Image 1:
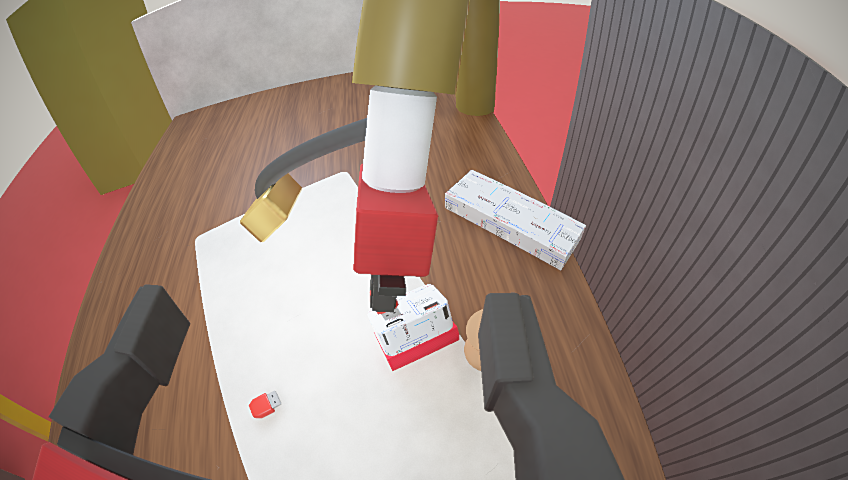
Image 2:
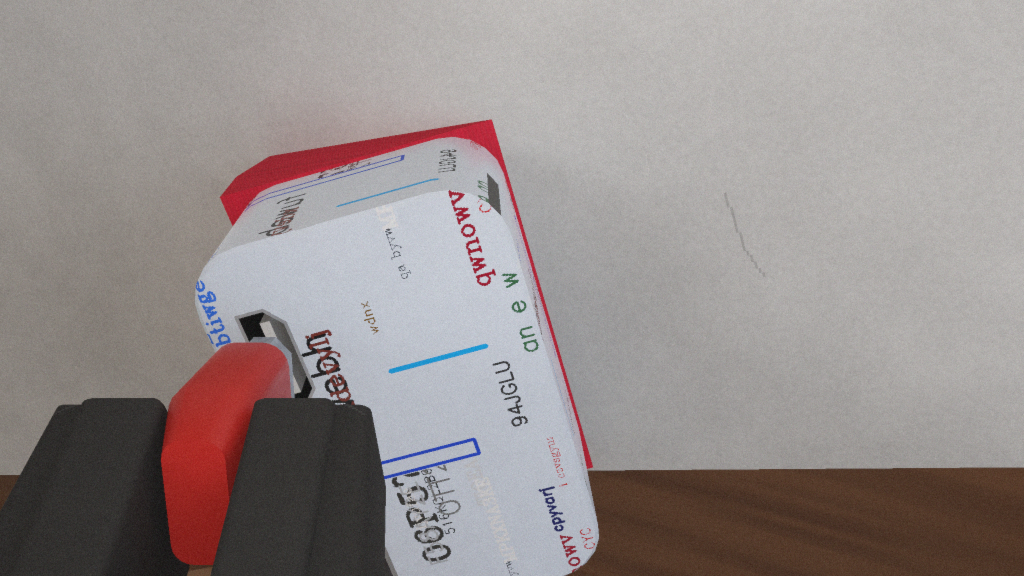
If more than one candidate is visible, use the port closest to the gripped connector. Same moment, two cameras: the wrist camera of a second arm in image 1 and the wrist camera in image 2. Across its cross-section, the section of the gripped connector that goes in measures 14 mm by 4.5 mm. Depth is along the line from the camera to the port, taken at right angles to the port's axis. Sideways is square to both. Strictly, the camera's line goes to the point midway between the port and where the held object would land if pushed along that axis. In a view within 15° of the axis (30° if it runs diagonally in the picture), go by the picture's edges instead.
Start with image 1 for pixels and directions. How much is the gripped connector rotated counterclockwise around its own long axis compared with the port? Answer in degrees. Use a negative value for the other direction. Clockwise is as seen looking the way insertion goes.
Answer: -16
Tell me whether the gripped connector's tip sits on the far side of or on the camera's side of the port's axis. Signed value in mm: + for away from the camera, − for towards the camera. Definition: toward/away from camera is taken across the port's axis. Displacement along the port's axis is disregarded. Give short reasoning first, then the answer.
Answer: Image 1: tip at x=392, y=316, port at x=394, y=322
Image 2: tip at x=276, y=389, port at x=279, y=361
Let g be the gap along the axis, d the offset away from image 1's camera, and s the offset to the right in image 1
s ≈ 0.8 mm
In image 1 it looks 5.1 mm out along the axis: 0.81 g + 0.59 d = 5.1
In image 2 it looks 3.4 mm out along the axis: 0.52 g - 0.47 d + 0.71 s = 3.4
Solving: g = 5.9 mm, d = 0.5 mm
Answer: +0.5
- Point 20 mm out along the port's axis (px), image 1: x=387, y=303
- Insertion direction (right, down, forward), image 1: [0.23, 0.86, 0.44]
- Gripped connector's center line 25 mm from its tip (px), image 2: x=210, y=485
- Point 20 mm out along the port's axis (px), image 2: x=243, y=450
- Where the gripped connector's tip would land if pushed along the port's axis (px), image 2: x=285, y=365
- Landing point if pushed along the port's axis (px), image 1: x=395, y=321
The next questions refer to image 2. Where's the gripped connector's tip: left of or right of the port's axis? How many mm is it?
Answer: Right, 0.9 mm
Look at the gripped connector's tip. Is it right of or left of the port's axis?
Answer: Right
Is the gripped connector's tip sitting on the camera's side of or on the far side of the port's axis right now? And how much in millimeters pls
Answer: Far side, 0.3 mm
